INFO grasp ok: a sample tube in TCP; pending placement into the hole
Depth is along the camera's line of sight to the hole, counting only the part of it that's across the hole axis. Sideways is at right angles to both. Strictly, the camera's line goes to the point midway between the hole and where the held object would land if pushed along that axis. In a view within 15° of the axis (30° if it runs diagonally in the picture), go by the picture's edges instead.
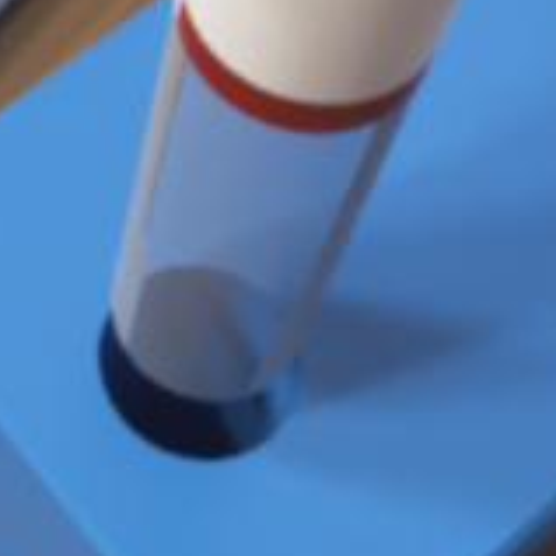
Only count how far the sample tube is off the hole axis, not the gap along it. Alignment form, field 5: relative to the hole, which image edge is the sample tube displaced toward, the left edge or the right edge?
Left edge
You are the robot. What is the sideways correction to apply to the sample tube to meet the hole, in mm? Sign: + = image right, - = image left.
+0.7 mm
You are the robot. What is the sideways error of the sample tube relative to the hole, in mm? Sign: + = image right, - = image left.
-0.7 mm
